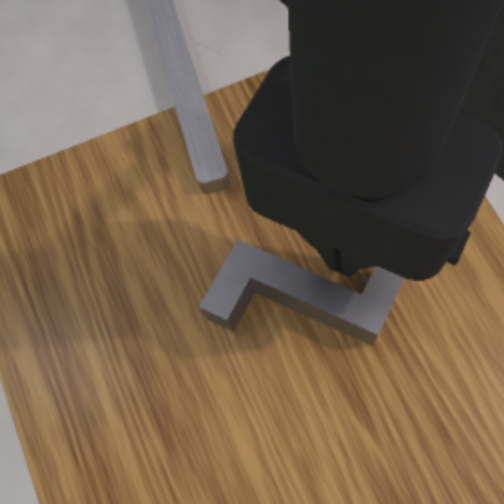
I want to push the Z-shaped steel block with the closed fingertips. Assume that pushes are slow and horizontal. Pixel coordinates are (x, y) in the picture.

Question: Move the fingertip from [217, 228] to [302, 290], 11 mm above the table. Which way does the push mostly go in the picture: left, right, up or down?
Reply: right

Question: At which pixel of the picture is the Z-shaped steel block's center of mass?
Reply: [305, 293]

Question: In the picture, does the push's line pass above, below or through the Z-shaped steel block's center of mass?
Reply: Through it

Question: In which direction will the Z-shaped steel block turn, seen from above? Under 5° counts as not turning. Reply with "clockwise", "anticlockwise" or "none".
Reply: none
